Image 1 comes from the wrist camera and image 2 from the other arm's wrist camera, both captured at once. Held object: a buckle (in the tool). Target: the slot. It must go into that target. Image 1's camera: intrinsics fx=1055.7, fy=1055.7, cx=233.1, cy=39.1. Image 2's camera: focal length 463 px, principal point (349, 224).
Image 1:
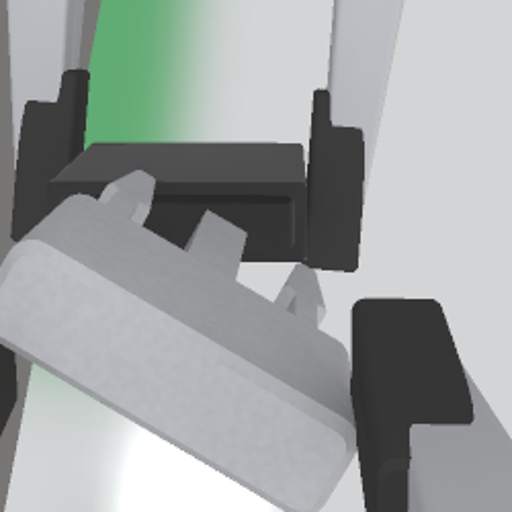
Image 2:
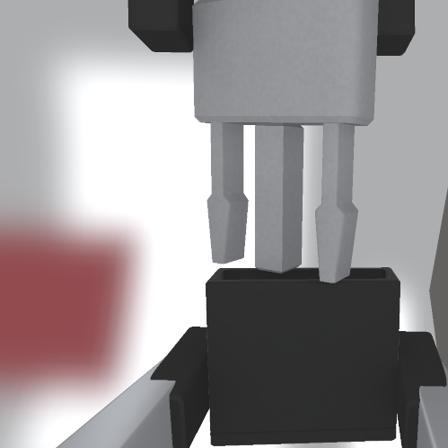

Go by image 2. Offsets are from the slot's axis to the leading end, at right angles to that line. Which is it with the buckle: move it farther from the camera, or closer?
Move it closer to the camera, 2.6 mm.

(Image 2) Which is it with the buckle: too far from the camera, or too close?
Too far from the camera, 2.6 mm.

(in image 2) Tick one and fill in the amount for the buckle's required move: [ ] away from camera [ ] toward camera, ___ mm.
Toward camera, 2.6 mm

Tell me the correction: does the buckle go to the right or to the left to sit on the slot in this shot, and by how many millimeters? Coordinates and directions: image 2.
To the right, 4.8 millimeters
